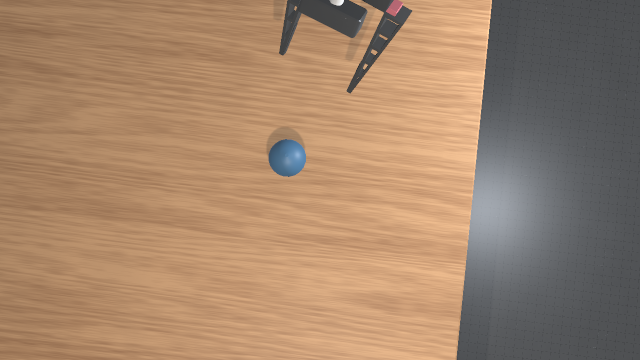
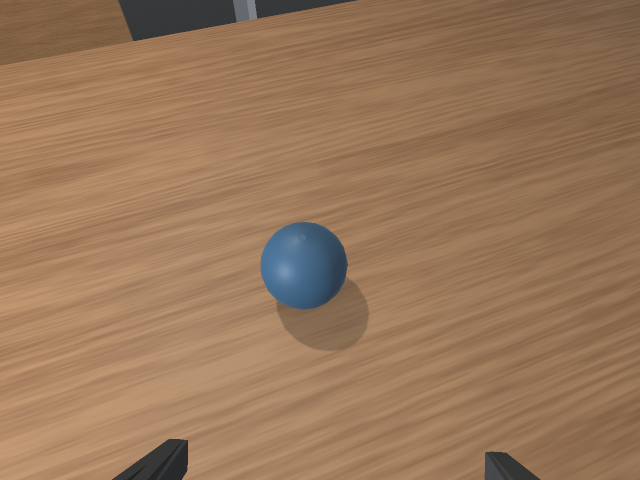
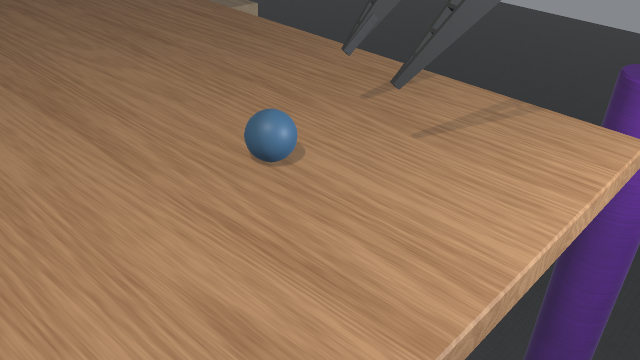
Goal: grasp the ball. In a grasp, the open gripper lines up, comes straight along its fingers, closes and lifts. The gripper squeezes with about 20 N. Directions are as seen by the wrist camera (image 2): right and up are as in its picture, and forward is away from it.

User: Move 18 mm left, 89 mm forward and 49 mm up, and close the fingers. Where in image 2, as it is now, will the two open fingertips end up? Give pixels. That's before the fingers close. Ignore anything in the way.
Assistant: (210, 261) and (374, 265)

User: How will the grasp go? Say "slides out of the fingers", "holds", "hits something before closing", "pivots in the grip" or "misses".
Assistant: holds

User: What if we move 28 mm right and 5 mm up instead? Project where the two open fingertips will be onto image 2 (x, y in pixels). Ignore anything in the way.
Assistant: (288, 435) and (587, 447)

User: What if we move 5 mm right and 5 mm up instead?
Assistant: (204, 438) and (501, 450)

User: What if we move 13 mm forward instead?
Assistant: (202, 432) and (466, 442)

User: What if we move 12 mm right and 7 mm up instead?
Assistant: (233, 428) and (530, 439)

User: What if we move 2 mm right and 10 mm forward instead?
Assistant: (205, 438) and (479, 449)
